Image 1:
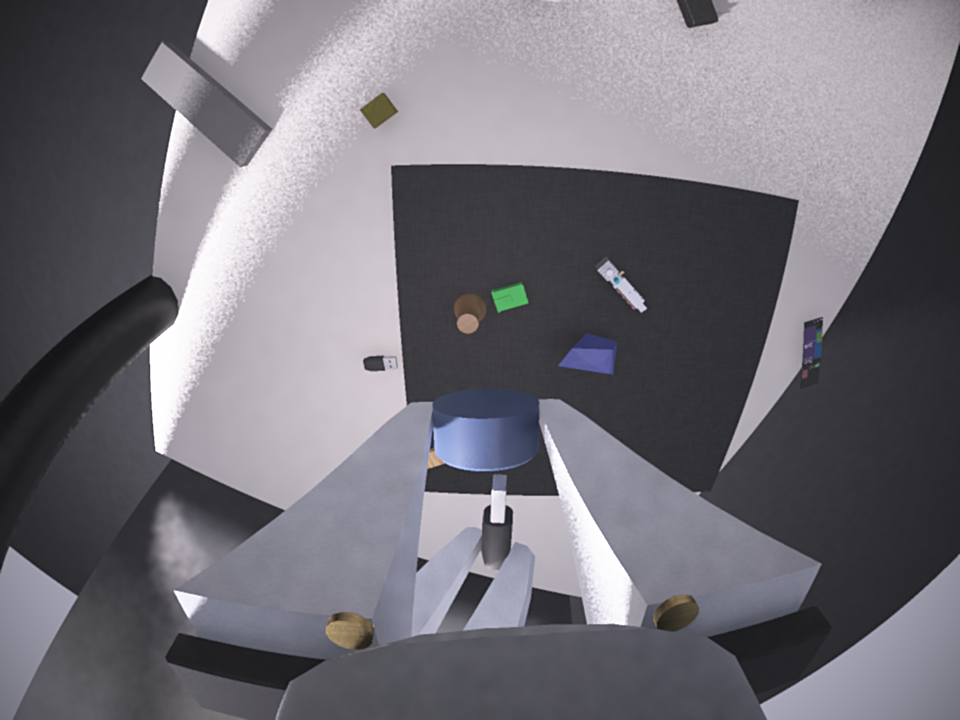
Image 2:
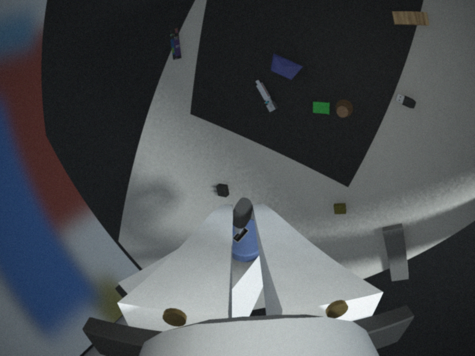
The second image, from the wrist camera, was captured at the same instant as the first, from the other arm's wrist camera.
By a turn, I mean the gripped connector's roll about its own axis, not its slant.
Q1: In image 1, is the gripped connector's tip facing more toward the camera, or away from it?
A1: toward
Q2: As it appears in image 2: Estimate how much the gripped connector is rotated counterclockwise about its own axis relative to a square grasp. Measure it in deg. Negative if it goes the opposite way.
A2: -31
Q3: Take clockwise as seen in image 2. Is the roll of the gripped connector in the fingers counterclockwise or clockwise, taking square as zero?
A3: clockwise
